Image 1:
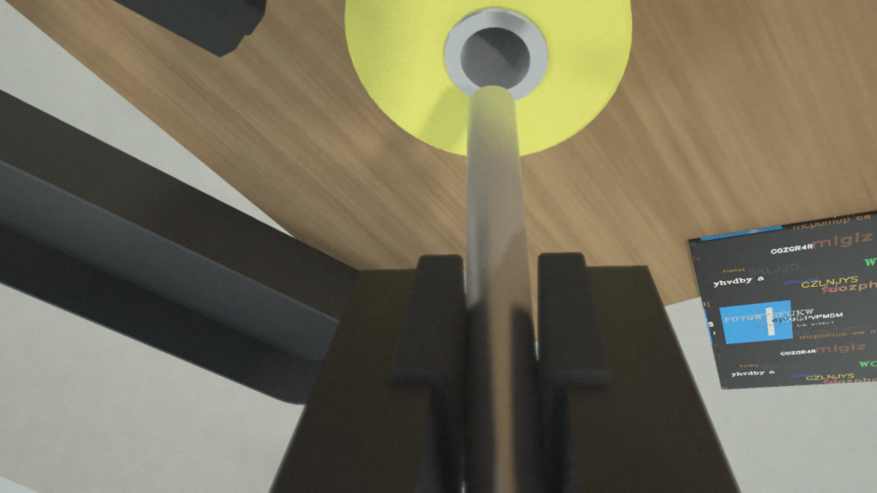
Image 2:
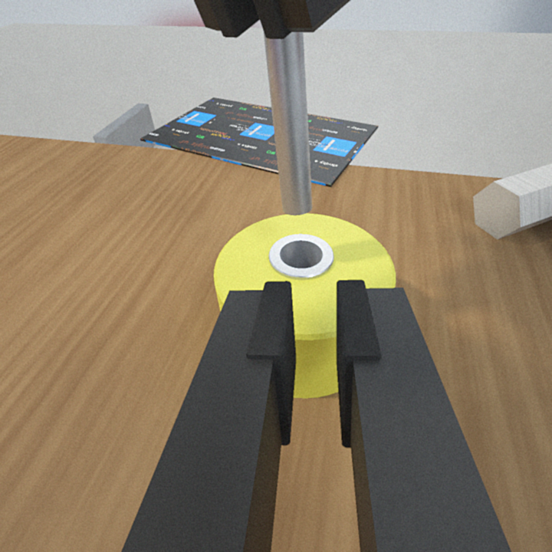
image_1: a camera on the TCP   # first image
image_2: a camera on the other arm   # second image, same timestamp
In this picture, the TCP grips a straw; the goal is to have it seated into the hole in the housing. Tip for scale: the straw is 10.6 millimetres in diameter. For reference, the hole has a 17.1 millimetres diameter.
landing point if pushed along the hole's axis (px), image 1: [501, 57]
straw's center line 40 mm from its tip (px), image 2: [287, 82]
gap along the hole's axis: 21 mm
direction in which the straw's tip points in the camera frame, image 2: [0.11, 0.79, 0.61]
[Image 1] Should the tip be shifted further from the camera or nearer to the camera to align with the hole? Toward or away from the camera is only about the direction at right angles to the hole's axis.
further
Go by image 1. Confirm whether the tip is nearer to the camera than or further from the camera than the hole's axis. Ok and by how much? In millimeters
nearer, 1 mm
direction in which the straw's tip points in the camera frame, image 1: [0.04, -0.74, 0.67]
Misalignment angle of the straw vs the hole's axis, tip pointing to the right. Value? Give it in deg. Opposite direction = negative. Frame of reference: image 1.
-8
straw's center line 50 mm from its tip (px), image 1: [498, 287]
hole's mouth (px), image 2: [301, 253]
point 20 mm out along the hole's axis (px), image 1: [484, 107]
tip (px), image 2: [297, 208]
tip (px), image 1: [491, 106]
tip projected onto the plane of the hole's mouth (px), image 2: [296, 253]
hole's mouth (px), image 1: [495, 60]
